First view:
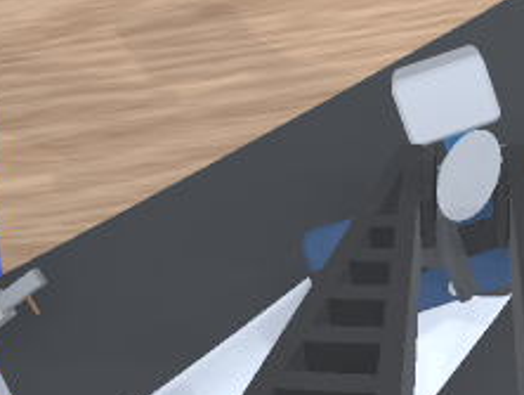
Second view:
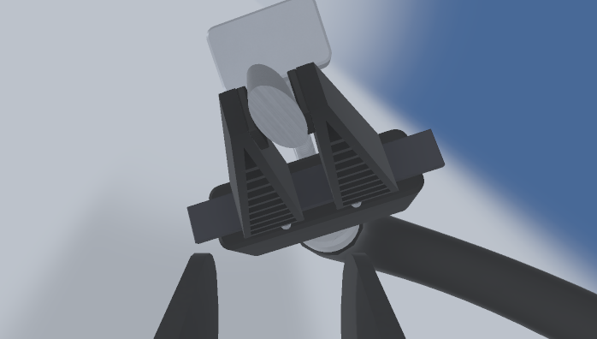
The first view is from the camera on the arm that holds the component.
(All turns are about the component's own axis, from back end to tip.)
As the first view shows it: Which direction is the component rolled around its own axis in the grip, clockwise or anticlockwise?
clockwise
